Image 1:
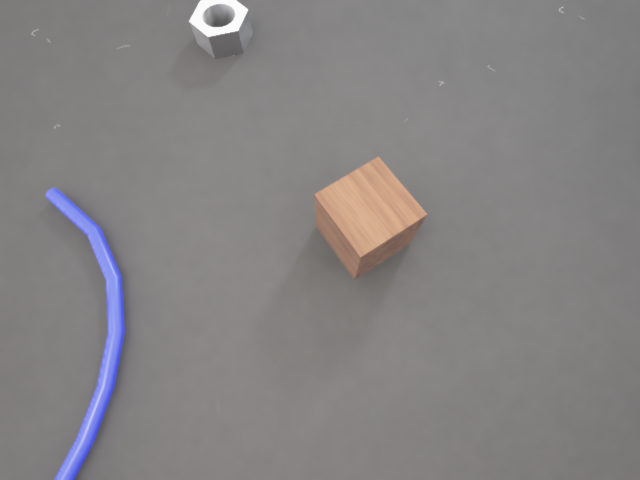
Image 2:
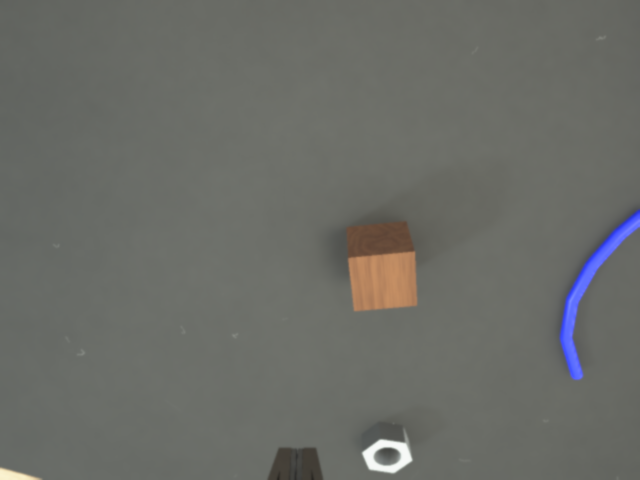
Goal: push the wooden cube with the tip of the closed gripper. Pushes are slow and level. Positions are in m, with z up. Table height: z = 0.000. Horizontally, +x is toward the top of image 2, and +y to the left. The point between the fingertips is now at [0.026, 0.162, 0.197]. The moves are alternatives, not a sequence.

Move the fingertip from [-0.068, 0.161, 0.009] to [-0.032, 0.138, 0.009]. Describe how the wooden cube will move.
It slides, and turns clockwise by about 5° (seen from above).

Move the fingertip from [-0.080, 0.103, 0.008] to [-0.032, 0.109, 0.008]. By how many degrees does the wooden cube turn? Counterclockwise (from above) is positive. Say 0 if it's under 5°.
22

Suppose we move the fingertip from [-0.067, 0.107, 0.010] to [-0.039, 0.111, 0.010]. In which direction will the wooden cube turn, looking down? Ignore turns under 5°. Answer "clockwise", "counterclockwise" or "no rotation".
counterclockwise

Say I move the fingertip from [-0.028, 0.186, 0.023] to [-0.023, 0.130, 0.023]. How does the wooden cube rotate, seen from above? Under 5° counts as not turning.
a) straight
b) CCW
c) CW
c

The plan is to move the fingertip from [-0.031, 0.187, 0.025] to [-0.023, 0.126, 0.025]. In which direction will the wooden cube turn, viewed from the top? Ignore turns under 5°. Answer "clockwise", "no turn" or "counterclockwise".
clockwise

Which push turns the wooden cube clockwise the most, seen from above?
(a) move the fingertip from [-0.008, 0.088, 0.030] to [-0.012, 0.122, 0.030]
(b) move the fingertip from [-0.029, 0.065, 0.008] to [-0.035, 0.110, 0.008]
(b)
